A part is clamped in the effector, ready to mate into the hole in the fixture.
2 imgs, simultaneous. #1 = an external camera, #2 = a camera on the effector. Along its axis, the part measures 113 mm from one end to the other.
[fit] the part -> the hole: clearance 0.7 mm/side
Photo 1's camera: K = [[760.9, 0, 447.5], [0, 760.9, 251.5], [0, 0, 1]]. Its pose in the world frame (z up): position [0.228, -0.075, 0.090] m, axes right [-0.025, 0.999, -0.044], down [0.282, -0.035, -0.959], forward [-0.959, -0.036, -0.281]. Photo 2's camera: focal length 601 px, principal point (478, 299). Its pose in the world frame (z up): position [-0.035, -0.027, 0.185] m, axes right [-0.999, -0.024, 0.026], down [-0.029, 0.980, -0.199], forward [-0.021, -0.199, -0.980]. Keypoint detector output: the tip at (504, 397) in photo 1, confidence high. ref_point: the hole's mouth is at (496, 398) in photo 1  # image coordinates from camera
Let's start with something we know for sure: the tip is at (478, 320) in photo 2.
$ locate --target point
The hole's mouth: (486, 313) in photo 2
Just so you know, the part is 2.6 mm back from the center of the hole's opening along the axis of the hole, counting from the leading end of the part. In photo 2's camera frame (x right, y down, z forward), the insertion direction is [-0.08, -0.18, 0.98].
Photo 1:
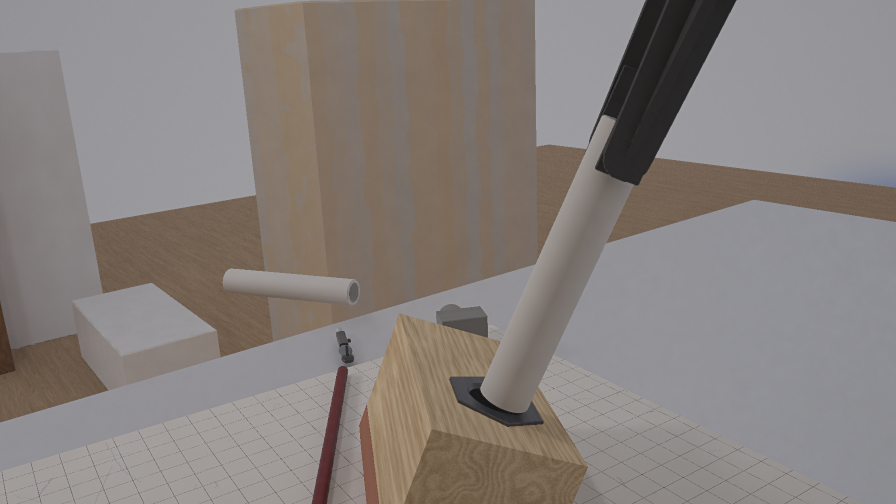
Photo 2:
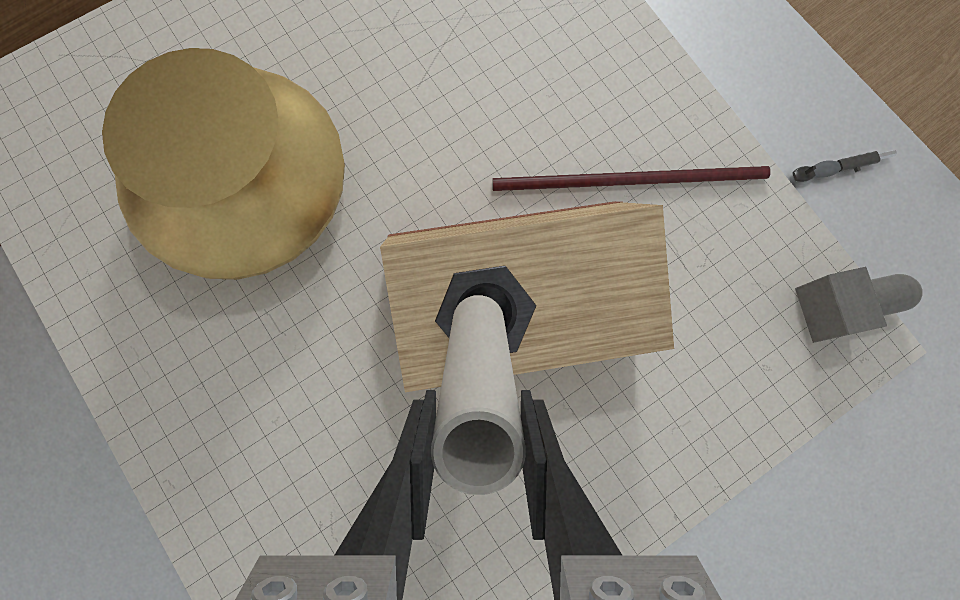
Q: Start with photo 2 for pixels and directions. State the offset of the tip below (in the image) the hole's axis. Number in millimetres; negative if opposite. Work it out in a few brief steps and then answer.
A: Tip at (478, 320), hole at (486, 313)
Gap along the axis ≈ 2.6 mm
Pushed straight in, it lands at (477, 318)
Its miss has a component of 5.0 px toward the bottom of the picture
Scale that way ≈ 2.47 px/mm
Offset = 5.0 / 2.47 = 2.0 mm
Answer: +2.0
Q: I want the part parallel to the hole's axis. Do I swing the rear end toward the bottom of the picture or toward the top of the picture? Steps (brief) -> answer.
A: Tip at (478, 320)
50 mm back along its center line: (478, 359)
If it were straight, that would be at (491, 354)
The difference has a component of 5.0 px toward the bottom of the picture
At about 3.1 px/mm, that's 5.0 / 3.1 = 1.6 mm
Its rear end leans asin(1.6 / 50) = 2° that way, so its tip points toward the top of the picture
Answer: up
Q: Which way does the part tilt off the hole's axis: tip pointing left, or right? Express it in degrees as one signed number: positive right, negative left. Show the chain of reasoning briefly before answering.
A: Tip at (478, 320)
50 mm back along its center line: (478, 359)
If it were straight, that would be at (491, 354)
The difference has a component of 13.4 px left
At about 3.2 px/mm, that's 13.4 / 3.2 = 4.2 mm
Its rear end leans asin(4.2 / 50) = 5° that way, so its tip points right
Answer: +5
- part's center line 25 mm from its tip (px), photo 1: (529, 342)
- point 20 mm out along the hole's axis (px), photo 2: (491, 324)
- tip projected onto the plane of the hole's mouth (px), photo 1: (502, 403)
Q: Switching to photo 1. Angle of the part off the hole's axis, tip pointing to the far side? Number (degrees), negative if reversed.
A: +4
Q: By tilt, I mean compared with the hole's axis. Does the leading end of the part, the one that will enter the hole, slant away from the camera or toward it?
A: away
